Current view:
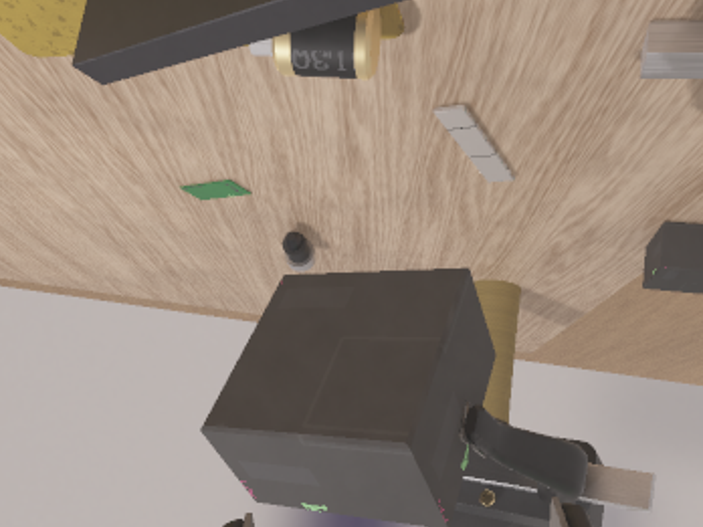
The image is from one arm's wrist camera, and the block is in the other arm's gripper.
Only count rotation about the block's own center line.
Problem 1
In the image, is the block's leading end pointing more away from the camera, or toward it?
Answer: Toward
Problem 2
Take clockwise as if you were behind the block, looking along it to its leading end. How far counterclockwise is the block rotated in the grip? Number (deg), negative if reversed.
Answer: -2
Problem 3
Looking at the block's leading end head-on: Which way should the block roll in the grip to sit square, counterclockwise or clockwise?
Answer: Clockwise
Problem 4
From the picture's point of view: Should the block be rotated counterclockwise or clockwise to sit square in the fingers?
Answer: Clockwise
